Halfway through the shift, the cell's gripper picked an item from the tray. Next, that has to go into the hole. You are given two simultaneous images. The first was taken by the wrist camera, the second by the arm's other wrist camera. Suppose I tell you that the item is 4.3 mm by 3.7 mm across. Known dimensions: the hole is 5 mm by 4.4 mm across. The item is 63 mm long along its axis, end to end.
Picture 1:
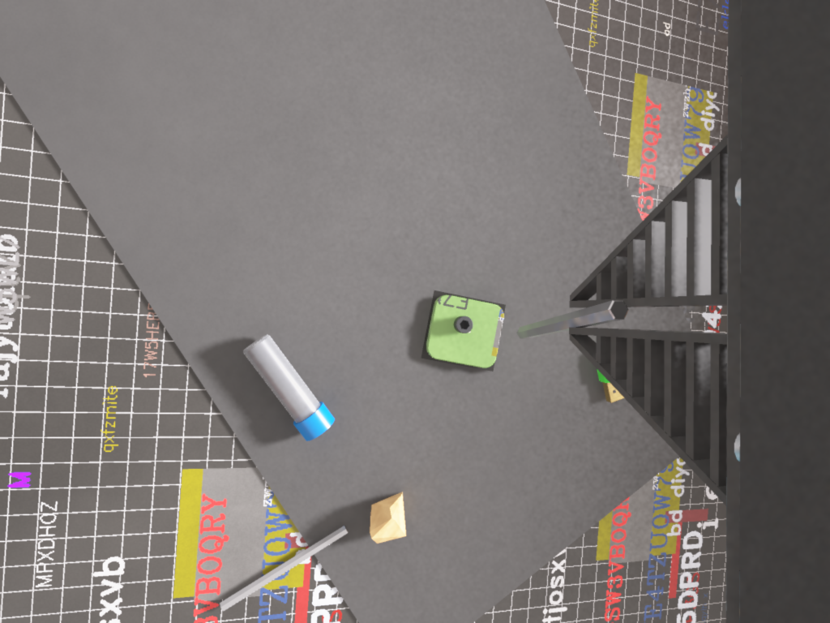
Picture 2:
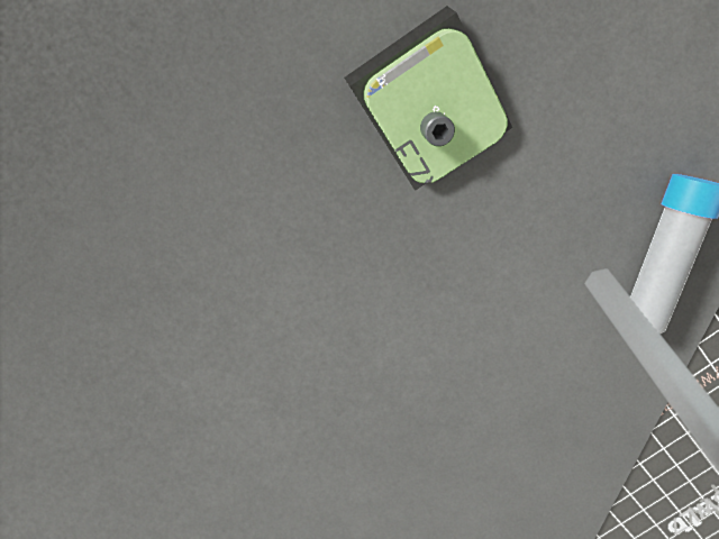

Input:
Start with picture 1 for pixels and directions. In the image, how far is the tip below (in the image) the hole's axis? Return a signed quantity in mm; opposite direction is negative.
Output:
0.0

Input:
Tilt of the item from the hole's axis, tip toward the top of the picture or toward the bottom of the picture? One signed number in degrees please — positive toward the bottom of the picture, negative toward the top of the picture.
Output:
6.8

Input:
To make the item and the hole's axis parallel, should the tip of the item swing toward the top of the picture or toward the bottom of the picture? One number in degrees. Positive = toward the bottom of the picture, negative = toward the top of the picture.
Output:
-6.8

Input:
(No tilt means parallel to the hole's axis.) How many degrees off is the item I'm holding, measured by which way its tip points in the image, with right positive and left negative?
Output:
2.1°

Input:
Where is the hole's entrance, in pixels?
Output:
[464, 324]

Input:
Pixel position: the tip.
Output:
[522, 333]

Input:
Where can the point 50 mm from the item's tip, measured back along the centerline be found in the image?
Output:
[589, 316]

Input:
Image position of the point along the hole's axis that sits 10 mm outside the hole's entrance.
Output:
[469, 325]

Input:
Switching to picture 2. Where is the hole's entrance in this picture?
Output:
[440, 131]

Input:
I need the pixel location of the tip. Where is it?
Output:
[598, 279]

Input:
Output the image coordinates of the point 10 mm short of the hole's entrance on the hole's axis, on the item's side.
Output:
[450, 141]

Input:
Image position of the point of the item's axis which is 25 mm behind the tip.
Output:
[697, 410]

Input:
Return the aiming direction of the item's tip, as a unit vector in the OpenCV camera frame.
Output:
[-0.08, -0.56, 0.82]

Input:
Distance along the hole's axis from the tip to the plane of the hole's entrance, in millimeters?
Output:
85.0 mm

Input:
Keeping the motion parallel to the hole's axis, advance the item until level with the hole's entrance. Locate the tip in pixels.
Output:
[440, 131]

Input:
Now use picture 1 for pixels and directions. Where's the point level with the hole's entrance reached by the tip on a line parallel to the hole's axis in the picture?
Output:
[464, 324]
